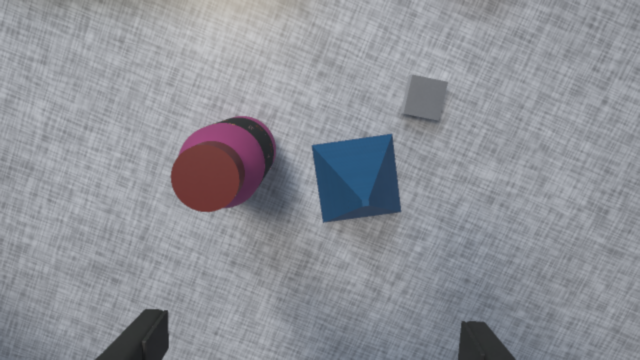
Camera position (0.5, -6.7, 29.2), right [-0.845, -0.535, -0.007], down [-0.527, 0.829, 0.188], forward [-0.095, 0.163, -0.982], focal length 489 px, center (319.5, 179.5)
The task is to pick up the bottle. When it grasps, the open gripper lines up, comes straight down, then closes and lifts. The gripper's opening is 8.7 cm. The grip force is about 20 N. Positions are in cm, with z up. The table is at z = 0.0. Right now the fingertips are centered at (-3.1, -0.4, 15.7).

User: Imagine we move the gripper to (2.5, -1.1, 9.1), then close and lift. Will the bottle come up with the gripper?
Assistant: Yes.

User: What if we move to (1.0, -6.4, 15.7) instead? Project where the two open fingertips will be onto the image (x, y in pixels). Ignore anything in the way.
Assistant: (141, 82) and (461, 94)

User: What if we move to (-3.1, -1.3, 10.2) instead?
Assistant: (221, 246) and (435, 254)

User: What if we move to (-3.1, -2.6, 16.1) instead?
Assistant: (201, 277) and (508, 288)
